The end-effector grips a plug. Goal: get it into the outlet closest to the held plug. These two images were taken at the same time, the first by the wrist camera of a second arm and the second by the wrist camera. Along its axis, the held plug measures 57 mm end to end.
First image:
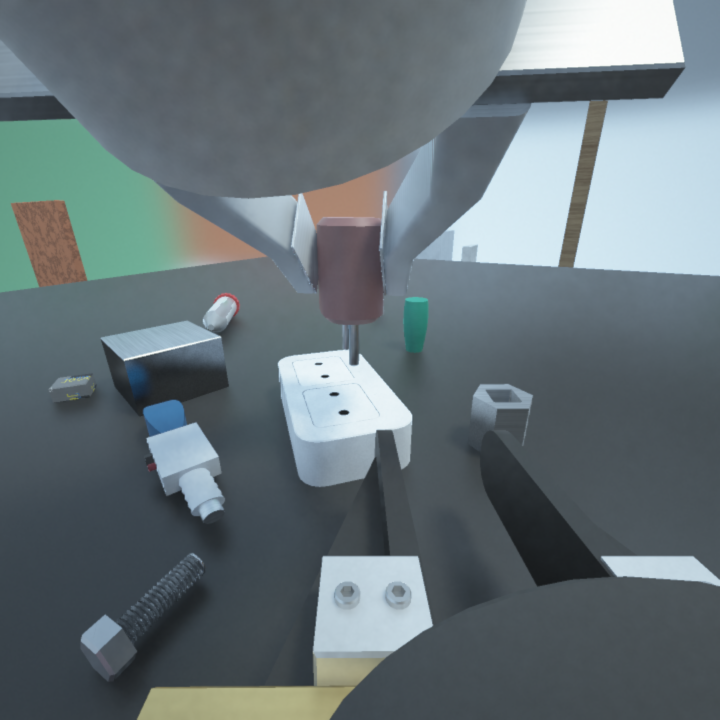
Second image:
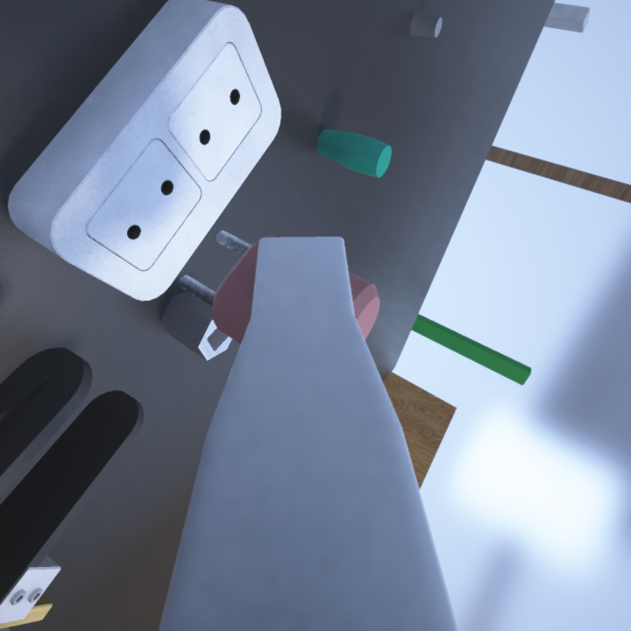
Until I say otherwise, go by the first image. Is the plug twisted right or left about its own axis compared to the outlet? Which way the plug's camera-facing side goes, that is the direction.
left
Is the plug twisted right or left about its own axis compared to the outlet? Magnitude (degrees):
left, 6°
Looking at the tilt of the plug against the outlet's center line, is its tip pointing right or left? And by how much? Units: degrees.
left, 1°
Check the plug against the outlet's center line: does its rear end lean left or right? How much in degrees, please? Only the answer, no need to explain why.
right, 1°
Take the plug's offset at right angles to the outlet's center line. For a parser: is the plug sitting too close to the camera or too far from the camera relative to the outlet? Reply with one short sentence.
It is too close to the camera.
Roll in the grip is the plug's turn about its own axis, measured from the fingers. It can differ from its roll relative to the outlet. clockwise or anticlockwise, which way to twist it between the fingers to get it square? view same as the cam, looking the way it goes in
clockwise
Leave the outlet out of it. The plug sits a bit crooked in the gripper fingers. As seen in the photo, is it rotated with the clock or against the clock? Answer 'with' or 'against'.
against
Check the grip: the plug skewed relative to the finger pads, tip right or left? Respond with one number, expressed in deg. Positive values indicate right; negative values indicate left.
0
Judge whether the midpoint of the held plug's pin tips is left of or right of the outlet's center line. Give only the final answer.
right
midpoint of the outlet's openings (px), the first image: (338, 402)
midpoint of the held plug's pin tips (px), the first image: (350, 356)
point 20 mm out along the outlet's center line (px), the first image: (337, 364)
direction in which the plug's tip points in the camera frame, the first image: [-0.01, 0.93, 0.38]
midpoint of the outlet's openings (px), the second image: (150, 209)
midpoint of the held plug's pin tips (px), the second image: (202, 258)
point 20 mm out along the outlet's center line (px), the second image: (192, 231)
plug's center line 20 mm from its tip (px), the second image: (249, 284)
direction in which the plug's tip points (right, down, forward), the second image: [-0.82, -0.45, 0.35]
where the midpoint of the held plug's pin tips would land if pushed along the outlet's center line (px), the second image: (150, 229)
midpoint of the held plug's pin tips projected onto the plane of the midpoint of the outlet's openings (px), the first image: (351, 406)
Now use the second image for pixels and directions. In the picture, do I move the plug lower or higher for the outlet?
Move it higher in the picture.
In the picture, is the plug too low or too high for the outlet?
It's too low in the picture.
